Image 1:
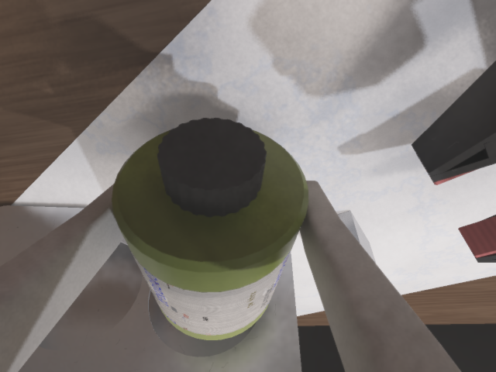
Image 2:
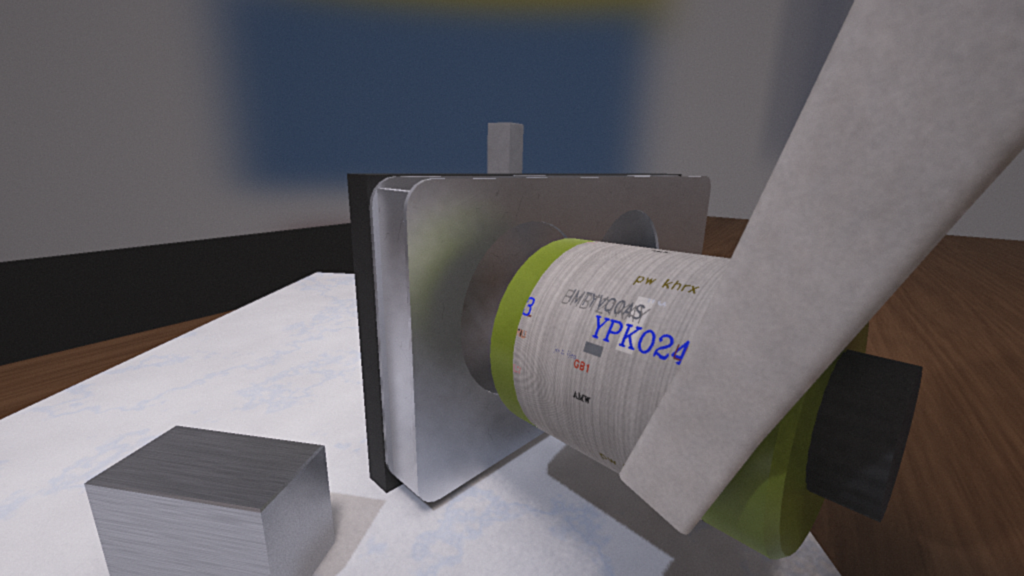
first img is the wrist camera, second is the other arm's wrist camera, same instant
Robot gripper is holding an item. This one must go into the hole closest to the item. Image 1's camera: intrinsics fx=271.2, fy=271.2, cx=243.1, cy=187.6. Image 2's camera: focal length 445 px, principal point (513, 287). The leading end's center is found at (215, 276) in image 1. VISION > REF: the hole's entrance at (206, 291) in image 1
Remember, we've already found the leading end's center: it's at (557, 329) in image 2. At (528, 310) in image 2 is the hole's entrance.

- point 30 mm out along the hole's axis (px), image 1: (200, 268)
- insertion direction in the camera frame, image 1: [0.00, 0.68, 0.73]
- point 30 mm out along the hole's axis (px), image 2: (594, 330)
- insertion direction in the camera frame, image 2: [-0.72, -0.20, 0.66]
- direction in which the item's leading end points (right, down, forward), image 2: [-0.68, -0.18, 0.71]
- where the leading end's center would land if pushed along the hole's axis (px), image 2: (516, 316)
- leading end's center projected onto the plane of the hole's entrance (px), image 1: (218, 290)
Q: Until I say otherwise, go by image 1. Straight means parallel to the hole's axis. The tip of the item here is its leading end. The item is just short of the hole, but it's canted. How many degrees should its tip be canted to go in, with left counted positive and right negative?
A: -3°
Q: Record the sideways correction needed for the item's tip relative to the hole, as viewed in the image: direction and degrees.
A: Right, 3°
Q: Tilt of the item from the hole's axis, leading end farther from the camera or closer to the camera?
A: farther
